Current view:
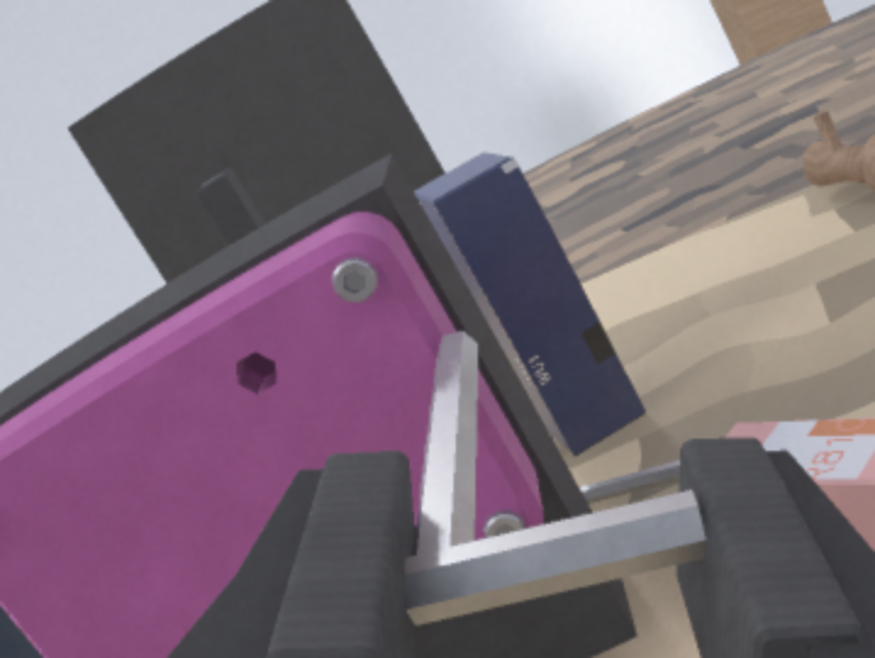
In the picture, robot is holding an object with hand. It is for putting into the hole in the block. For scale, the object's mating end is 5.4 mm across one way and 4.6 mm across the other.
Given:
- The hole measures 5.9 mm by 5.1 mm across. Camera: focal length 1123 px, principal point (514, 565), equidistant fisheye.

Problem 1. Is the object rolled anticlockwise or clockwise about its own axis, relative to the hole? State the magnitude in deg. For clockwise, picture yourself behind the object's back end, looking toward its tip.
Clockwise, 13 degrees
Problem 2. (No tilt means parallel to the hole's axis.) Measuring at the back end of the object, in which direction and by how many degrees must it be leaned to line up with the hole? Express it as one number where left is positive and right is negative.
-2°
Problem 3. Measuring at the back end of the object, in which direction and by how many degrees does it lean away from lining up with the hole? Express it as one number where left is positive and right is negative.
+2°
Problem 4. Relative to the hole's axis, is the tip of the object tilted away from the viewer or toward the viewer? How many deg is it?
Away, 1 degree
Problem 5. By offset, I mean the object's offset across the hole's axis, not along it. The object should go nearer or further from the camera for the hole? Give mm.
Further, 8.8 mm.
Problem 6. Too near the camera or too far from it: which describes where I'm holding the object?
Too near the camera.
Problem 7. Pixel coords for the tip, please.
(457, 349)
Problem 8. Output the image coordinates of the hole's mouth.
(256, 373)
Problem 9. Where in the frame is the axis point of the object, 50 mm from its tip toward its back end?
(444, 530)
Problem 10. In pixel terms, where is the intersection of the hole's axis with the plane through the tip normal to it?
(256, 373)
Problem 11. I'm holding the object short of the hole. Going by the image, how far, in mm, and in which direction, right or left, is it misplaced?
24.4 mm, right
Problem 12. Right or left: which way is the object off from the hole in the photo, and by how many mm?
Right, 24.4 mm
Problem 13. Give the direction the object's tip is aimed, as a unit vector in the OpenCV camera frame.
[-0.02, -0.48, 0.87]
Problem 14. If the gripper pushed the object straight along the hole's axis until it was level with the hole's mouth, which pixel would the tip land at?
(457, 348)
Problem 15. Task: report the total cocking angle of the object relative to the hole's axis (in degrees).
2 degrees
